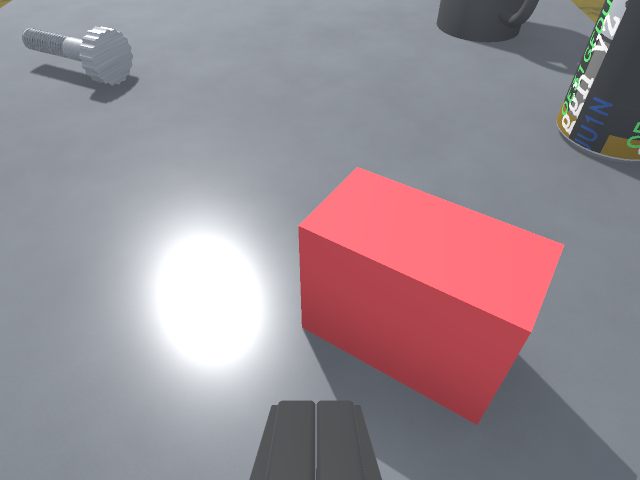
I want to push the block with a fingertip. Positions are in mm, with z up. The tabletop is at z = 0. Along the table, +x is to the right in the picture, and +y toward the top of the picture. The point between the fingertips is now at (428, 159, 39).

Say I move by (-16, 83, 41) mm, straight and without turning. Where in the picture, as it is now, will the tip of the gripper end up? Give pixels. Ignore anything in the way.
(268, 120)

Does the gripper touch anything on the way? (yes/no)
no
